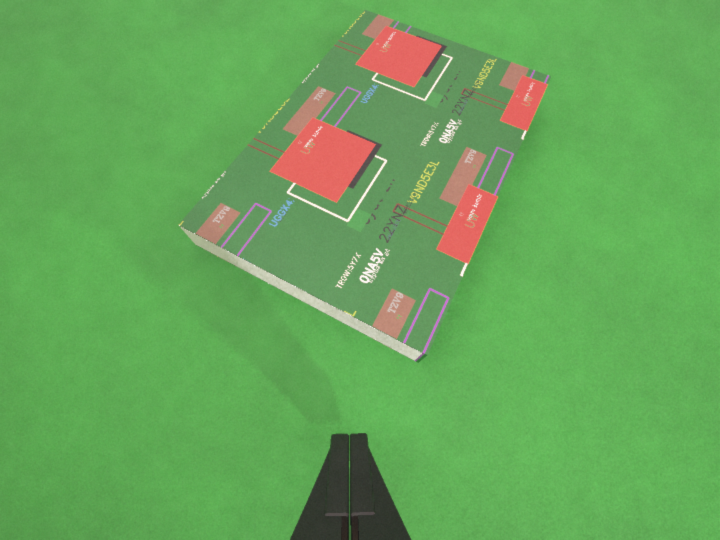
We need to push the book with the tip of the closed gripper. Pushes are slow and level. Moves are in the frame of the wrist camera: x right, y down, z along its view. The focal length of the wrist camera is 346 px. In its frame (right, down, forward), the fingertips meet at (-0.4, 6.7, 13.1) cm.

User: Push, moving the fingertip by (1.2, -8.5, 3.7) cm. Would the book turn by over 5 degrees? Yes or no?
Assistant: No

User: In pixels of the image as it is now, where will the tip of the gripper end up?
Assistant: (377, 233)

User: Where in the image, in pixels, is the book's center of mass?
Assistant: (386, 154)
